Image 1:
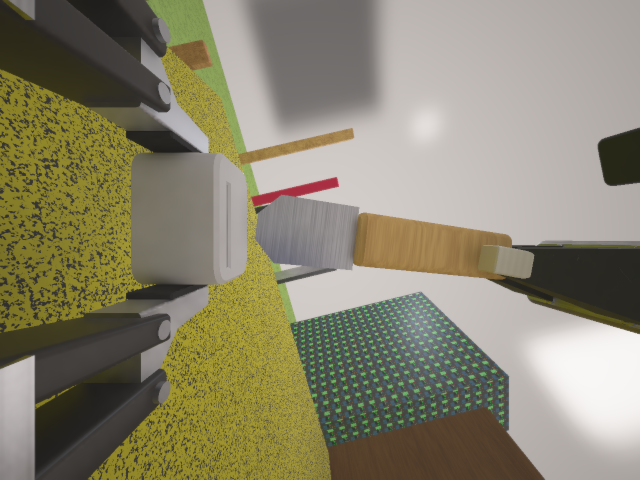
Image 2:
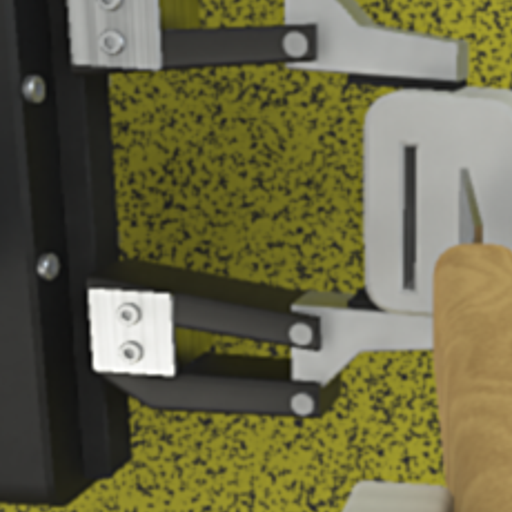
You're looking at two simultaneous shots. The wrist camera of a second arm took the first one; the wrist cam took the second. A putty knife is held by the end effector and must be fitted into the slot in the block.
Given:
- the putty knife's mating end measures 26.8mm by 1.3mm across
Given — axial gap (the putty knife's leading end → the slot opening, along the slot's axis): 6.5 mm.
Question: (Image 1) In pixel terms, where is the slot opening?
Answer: [228, 226]
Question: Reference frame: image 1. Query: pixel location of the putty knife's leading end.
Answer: [256, 226]
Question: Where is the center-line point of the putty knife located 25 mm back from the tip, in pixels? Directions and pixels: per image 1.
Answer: [319, 234]
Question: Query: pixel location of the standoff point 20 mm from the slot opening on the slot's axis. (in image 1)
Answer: [288, 226]
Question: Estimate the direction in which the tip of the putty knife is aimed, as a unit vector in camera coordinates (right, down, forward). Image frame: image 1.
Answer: [-0.97, -0.11, -0.24]
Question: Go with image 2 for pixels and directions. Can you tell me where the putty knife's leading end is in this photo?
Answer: [460, 227]
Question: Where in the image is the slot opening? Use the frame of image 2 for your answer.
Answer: [408, 219]
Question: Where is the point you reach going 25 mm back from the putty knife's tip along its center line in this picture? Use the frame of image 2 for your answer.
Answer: [469, 274]
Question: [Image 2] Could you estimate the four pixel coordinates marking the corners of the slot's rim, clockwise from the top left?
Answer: [402, 145], [415, 146], [414, 291], [402, 290]
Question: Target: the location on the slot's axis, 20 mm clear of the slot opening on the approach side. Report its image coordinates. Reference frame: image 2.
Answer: [383, 240]
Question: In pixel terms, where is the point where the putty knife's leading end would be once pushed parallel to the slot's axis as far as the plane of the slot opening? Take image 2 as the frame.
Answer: [466, 220]
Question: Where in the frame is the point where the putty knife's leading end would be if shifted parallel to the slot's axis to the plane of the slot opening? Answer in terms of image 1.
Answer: [239, 226]
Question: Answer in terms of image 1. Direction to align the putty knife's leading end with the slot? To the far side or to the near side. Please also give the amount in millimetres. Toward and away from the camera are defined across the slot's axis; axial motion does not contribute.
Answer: 10.8 mm to the near side
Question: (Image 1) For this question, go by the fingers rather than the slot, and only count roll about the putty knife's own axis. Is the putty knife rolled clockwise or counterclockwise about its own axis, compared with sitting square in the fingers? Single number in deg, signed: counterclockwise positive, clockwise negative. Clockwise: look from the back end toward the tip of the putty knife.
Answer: -1
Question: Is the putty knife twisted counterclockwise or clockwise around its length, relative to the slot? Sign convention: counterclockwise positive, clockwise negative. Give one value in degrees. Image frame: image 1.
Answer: 0
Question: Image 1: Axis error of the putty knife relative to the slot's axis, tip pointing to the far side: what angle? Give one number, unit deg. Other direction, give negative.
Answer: -13
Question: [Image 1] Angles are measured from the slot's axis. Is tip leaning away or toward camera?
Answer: toward
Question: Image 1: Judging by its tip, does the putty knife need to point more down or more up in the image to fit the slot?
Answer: down
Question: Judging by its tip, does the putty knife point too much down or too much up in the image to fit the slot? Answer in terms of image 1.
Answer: up
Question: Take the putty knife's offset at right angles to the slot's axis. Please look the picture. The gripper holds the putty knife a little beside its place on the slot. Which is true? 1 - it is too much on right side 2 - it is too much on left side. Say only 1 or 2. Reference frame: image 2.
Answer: 1
